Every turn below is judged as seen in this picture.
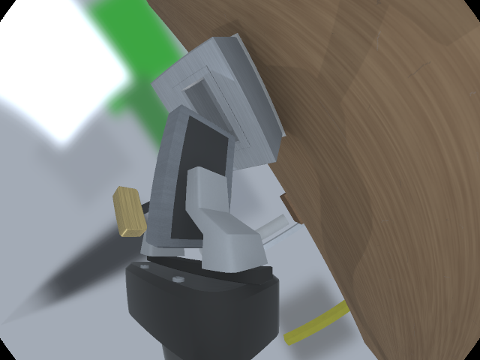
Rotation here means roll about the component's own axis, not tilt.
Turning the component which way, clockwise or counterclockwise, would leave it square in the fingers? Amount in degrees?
2 degrees clockwise
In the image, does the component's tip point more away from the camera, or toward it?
Away
